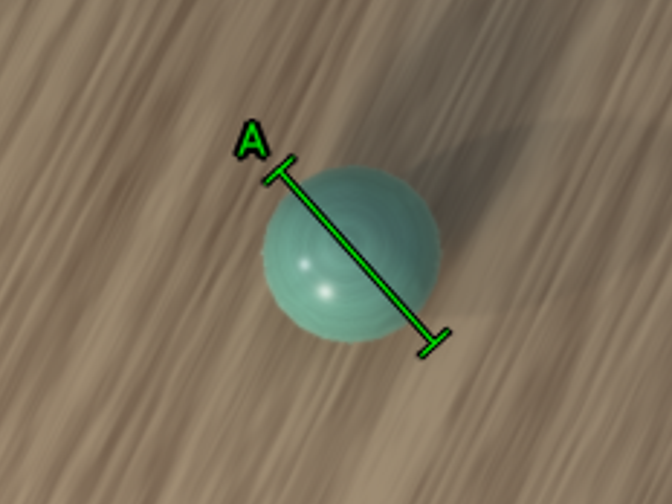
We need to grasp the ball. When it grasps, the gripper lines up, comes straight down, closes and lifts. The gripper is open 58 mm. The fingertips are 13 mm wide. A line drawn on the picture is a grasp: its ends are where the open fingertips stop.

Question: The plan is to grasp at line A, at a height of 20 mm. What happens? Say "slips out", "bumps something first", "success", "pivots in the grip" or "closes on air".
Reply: success
